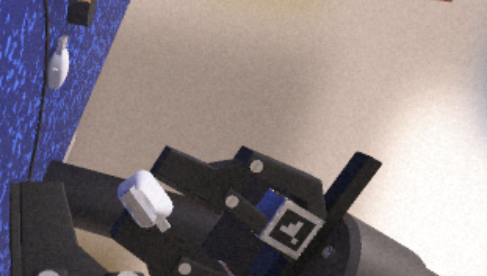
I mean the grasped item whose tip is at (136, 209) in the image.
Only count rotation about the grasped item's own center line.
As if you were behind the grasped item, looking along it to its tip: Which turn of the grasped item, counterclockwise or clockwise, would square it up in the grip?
Clockwise
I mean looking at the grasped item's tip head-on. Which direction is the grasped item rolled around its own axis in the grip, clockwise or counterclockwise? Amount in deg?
Clockwise, 22°
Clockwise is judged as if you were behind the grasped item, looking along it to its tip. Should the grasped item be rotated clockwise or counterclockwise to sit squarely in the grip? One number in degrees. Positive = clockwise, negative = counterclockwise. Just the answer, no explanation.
22
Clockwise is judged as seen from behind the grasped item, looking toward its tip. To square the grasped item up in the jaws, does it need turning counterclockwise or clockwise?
Clockwise
